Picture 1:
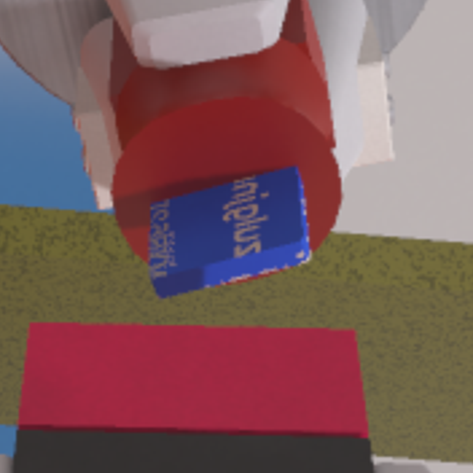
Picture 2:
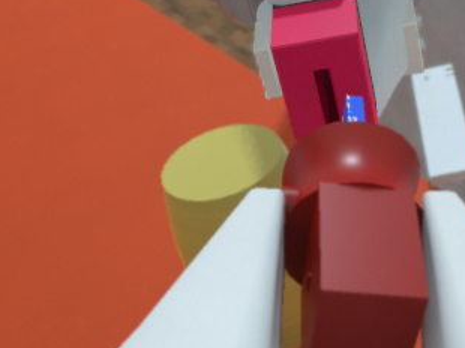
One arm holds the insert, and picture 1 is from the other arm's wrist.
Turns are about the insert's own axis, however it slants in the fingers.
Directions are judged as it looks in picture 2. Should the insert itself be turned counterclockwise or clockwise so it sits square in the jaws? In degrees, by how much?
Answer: Counterclockwise, 7 degrees

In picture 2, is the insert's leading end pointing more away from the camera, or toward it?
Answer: Away

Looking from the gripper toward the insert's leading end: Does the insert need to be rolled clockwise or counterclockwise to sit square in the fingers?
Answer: Counterclockwise

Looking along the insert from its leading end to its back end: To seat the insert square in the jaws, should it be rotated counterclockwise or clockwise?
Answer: Clockwise
